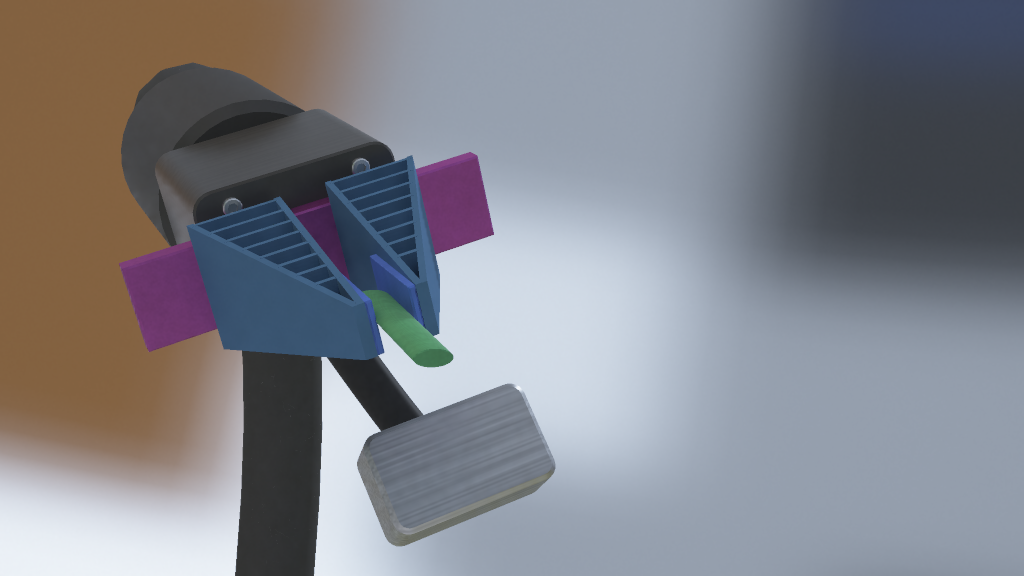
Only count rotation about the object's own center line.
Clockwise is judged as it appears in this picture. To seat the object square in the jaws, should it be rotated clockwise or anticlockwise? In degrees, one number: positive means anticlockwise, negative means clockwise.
18
